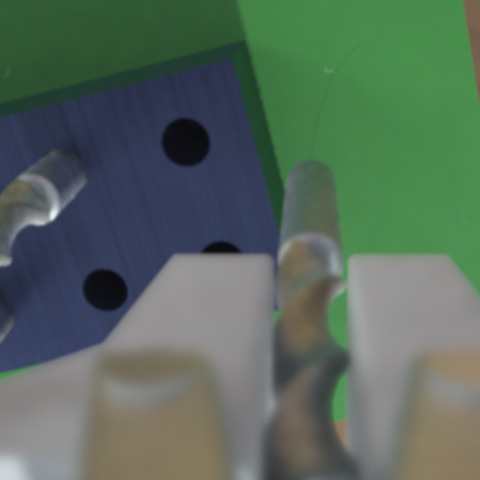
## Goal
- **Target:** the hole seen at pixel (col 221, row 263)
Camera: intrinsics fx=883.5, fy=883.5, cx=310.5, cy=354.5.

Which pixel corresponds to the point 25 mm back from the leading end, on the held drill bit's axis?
[310, 235]
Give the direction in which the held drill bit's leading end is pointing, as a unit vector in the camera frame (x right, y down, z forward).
[0.00, -0.42, 0.91]
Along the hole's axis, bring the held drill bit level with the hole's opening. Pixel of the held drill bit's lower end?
[310, 169]
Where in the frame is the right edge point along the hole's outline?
[244, 267]
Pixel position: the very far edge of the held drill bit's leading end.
[307, 201]
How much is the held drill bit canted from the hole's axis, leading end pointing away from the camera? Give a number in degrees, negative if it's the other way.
0
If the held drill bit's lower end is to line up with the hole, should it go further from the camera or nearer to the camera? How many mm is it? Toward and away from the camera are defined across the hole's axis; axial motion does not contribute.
16.9 mm further
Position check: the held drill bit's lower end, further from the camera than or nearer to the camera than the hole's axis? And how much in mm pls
16.9 mm nearer
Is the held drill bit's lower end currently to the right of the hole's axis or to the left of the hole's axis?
Right
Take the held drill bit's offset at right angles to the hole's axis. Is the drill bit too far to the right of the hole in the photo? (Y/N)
Y
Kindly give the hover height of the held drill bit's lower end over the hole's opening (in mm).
8.3
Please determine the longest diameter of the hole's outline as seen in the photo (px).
46
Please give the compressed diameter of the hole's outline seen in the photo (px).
43
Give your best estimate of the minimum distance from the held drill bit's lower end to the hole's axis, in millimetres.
20.2
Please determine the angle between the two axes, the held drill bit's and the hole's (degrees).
0
